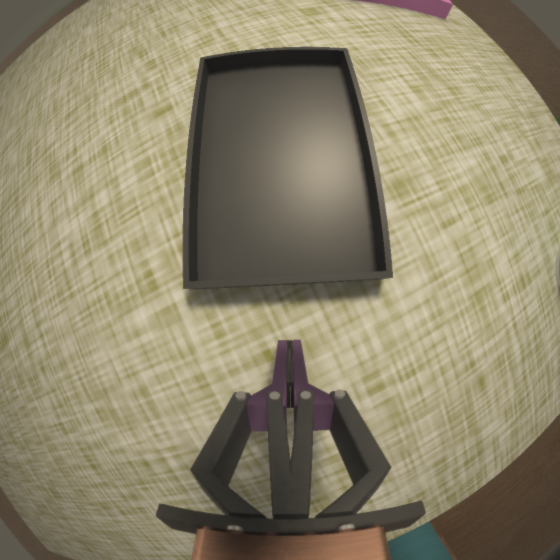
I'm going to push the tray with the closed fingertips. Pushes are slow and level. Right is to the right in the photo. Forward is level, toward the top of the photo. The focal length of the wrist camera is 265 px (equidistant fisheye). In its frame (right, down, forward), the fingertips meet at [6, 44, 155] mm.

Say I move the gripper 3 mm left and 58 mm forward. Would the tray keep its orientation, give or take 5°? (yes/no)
yes

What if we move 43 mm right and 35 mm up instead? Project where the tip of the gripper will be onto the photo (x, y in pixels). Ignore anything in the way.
[376, 366]
